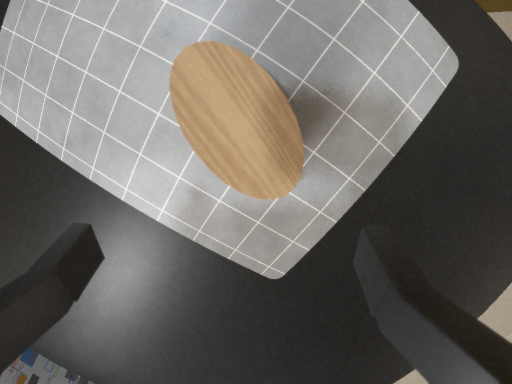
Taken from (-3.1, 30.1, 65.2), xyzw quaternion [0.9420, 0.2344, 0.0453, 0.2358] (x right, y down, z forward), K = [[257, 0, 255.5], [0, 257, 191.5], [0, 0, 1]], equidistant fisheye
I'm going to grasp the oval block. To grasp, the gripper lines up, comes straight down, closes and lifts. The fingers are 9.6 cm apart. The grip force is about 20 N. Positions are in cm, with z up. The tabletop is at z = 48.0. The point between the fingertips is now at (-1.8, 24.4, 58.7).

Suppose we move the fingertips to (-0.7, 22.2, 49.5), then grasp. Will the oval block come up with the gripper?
No.

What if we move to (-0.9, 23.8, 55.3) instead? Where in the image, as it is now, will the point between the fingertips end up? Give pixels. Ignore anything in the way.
(240, 218)

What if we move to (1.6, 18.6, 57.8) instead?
(237, 331)

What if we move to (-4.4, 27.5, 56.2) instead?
(196, 115)

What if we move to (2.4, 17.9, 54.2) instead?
(248, 293)
